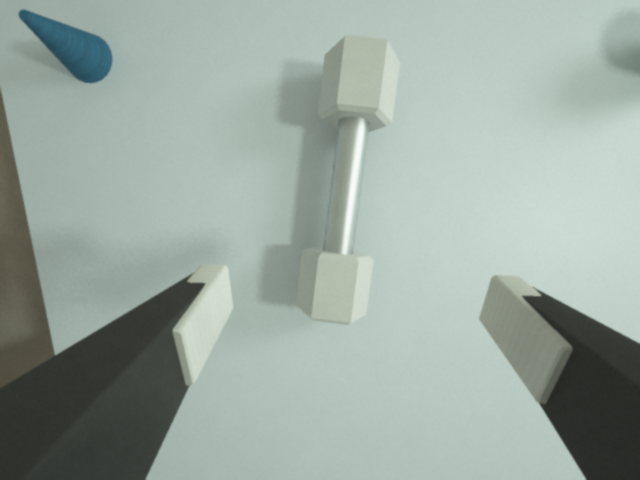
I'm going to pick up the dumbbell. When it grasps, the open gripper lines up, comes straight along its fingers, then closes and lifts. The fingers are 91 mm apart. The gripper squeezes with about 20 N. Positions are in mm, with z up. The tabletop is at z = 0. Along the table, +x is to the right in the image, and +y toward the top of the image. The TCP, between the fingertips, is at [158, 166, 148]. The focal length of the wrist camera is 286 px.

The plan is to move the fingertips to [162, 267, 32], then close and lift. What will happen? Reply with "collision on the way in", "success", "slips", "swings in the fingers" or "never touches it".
slips

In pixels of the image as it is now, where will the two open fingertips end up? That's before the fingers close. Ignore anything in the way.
[287, 116] and [411, 118]

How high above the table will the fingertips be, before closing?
32 mm
